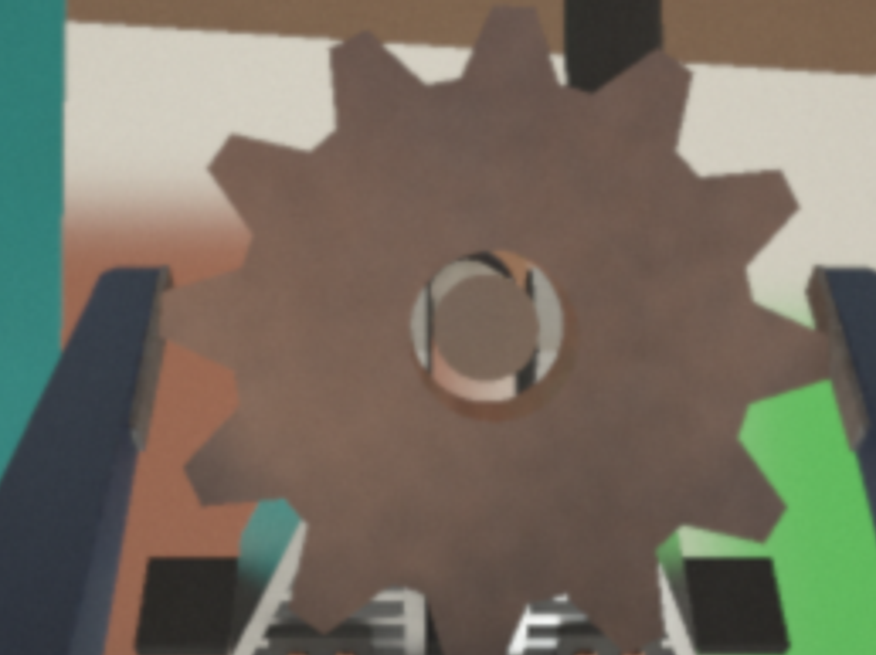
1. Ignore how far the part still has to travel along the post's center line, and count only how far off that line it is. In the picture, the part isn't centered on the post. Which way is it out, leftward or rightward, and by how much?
Leftward, 1 mm
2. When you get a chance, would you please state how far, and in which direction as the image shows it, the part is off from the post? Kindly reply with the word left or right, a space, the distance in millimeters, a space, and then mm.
left 1 mm
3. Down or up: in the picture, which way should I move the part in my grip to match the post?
down
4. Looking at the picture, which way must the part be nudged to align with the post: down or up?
Down
